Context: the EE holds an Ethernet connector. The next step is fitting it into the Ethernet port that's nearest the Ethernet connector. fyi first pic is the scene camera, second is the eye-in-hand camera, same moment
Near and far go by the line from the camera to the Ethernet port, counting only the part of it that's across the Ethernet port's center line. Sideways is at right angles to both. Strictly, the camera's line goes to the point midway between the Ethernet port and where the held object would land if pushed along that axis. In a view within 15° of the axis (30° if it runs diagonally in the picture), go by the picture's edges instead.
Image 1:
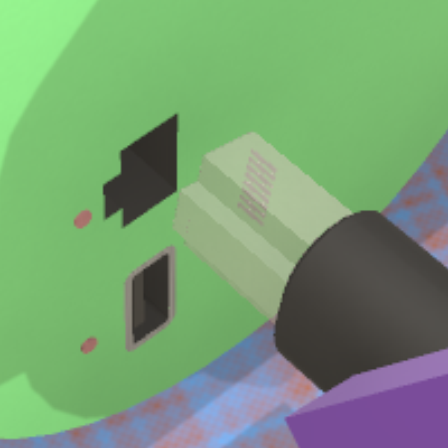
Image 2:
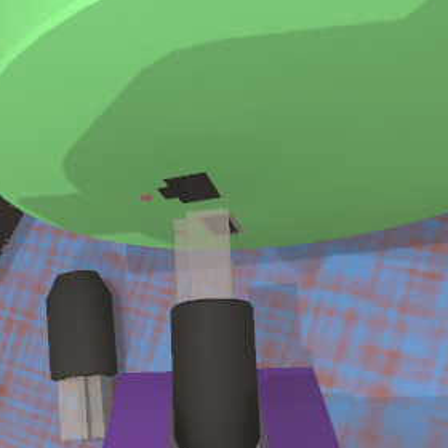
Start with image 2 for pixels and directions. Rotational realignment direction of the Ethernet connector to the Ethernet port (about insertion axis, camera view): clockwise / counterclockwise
counterclockwise
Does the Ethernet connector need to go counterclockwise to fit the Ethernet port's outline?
Yes
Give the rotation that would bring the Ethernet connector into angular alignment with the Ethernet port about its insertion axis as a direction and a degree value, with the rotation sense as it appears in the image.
anticlockwise 13 deg
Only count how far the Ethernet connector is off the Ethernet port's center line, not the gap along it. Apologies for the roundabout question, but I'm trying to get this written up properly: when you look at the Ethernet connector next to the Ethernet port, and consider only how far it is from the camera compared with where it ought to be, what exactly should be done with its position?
Move it farther from the camera
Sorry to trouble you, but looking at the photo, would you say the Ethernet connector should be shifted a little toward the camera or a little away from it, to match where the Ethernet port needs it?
away
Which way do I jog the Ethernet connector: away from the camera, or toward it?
away
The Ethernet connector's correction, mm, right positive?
-2.1 mm
